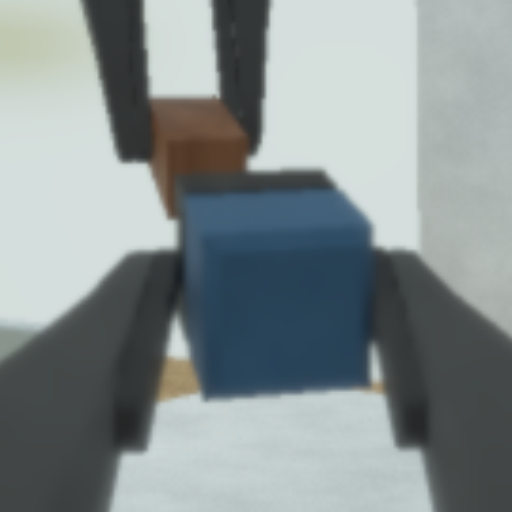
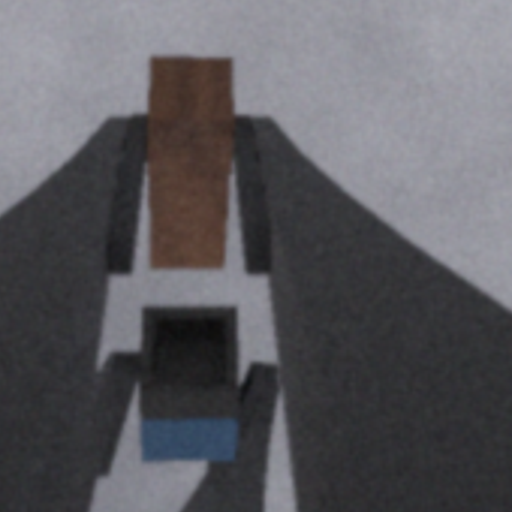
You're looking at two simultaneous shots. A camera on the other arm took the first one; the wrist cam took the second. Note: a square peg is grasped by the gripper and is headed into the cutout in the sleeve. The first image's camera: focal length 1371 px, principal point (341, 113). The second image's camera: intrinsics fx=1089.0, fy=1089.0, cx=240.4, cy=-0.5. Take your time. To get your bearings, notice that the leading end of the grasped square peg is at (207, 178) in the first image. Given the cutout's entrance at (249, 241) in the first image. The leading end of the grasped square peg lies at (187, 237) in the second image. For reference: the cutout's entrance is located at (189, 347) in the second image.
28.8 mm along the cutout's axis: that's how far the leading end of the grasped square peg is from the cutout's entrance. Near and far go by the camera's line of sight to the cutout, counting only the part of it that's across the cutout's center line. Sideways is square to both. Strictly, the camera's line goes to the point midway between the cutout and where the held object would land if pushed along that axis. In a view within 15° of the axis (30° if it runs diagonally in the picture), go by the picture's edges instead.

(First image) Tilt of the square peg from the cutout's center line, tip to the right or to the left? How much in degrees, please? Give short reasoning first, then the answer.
Tip at (207, 178)
30 mm back along its center line: (182, 130)
If it were straight, that would be at (181, 130)
The difference has a component of 0.7 px to the right
At about 6.96 px/mm, that's 0.7 / 6.96 = 0.1 mm
Its back end leans asin(0.1 / 30) = 0° that way
Answer: 0°

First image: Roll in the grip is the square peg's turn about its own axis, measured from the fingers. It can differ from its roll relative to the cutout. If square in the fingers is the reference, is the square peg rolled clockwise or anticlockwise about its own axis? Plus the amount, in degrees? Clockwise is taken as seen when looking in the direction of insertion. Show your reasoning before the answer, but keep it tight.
Across its tip, its midline runs from (167, 180) to (247, 176)
Square in the fingers, that would run from (167, 180) to (247, 176)
So it's rolled about 0°
Answer: 0°
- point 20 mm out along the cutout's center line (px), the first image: (222, 194)
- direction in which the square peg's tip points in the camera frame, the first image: [0.21, 0.18, -0.96]
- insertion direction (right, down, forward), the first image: [0.22, 0.19, -0.96]
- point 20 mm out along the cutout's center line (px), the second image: (191, 274)
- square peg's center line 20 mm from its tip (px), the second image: (189, 142)
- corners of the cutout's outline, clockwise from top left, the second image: (155, 315), (224, 315), (226, 380), (153, 381)
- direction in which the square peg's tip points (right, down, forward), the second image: [-0.05, 0.73, 0.68]
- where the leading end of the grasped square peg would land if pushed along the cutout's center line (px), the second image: (185, 346)
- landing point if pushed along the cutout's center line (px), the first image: (242, 243)
